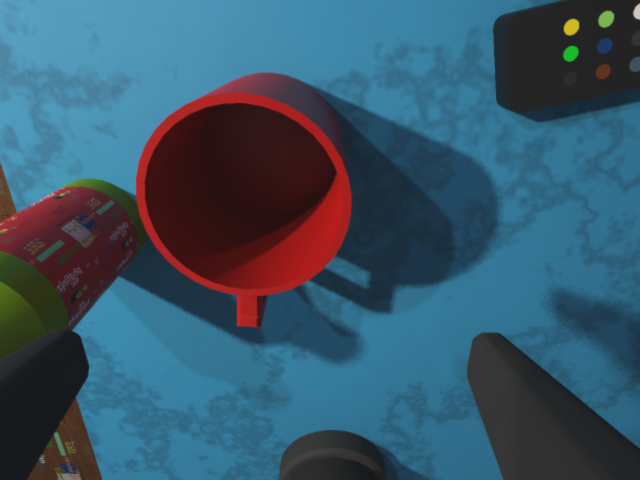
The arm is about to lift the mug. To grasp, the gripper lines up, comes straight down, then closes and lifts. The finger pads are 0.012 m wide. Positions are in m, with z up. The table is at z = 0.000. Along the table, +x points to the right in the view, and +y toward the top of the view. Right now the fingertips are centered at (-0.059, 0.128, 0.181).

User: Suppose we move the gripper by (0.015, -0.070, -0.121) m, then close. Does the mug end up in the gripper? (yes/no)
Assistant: no

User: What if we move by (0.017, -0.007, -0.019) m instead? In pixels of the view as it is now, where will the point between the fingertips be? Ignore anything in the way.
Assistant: (350, 326)

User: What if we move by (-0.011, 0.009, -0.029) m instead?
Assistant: (244, 251)

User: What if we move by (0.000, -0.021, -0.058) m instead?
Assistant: (296, 289)

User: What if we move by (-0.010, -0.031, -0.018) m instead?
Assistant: (251, 396)

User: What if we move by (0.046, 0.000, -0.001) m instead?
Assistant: (492, 351)

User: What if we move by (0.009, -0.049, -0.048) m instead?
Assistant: (319, 372)

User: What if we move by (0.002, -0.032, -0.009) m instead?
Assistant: (293, 425)
